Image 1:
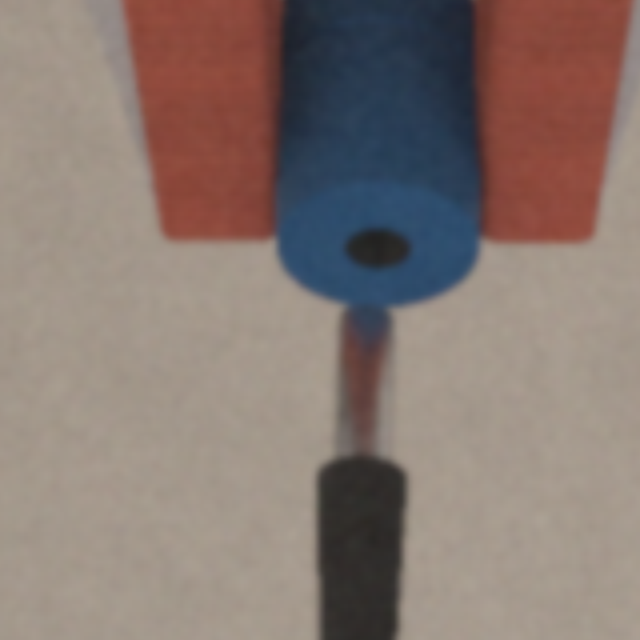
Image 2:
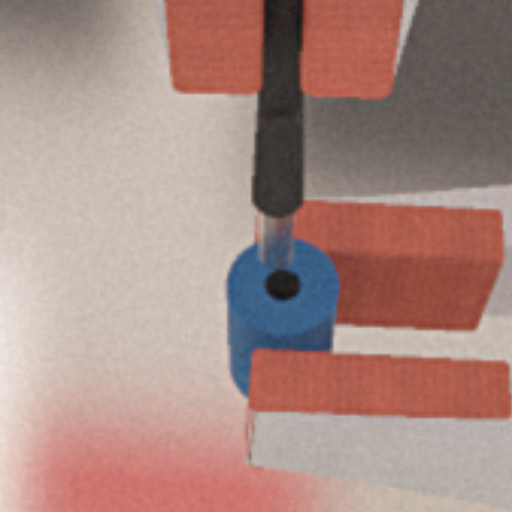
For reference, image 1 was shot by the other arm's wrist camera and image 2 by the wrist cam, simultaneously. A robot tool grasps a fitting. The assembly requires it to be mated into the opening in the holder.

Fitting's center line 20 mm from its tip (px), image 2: (278, 169)
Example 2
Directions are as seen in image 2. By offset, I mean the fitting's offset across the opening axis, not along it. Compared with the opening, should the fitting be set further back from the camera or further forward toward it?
Further forward
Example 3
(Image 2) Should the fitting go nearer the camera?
Yes
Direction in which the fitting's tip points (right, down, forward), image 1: [0.02, -0.94, 0.35]
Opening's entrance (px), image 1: (378, 248)
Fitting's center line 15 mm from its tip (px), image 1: (362, 484)
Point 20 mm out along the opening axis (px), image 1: (378, 465)
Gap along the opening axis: 6.1 mm
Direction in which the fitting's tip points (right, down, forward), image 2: [0.01, 0.40, 0.92]
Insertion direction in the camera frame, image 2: [0.01, 0.38, 0.92]
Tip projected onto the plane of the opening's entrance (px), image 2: (275, 279)
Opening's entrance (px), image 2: (282, 285)
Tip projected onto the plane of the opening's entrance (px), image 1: (366, 256)
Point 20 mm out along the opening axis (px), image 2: (285, 205)
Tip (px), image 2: (276, 256)
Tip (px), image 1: (366, 320)
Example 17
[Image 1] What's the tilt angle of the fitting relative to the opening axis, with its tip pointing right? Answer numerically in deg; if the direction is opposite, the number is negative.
1.1
